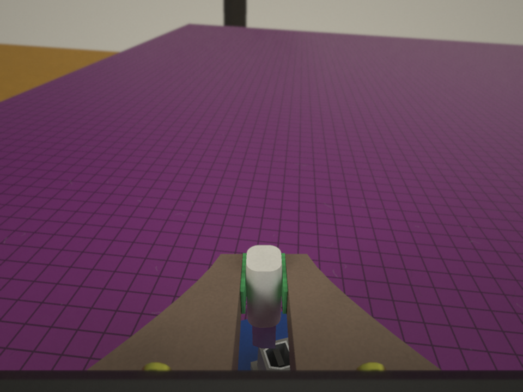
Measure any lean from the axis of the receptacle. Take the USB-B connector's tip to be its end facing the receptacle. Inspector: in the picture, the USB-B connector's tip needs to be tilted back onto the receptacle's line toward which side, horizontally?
Left
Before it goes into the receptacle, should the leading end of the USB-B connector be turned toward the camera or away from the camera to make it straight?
away
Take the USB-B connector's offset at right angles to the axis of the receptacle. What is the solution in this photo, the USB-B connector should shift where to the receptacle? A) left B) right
B
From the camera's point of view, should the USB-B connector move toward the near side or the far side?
Toward the far side.
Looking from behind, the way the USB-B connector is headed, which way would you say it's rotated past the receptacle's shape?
Clockwise.
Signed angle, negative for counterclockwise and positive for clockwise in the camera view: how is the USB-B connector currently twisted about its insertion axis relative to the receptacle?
17.1°
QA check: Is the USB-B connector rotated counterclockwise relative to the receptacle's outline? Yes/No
No
